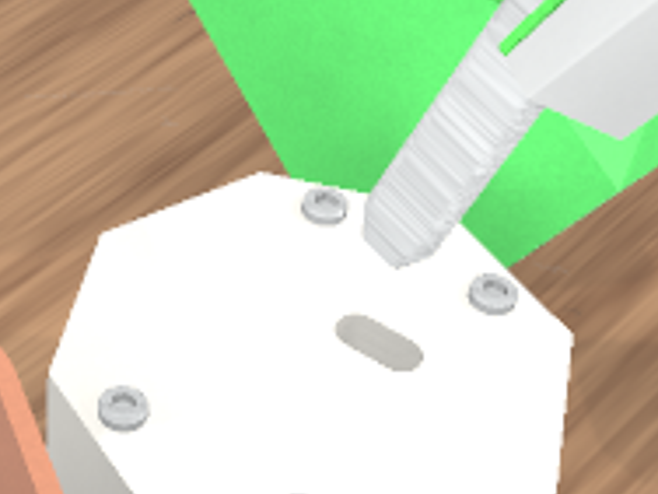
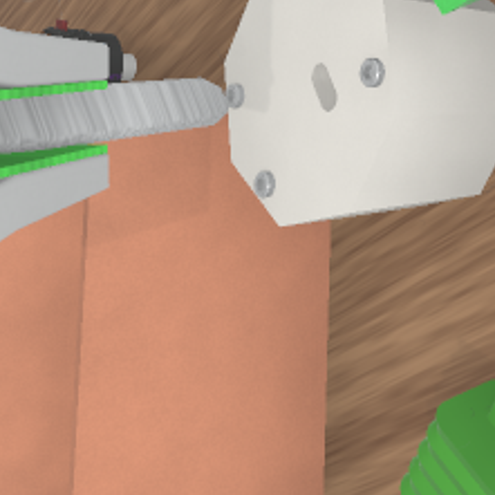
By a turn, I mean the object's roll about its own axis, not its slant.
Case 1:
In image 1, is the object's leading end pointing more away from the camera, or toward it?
away
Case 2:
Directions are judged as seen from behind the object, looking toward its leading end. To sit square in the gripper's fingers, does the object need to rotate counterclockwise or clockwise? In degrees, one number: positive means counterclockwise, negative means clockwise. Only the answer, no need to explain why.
-26.1
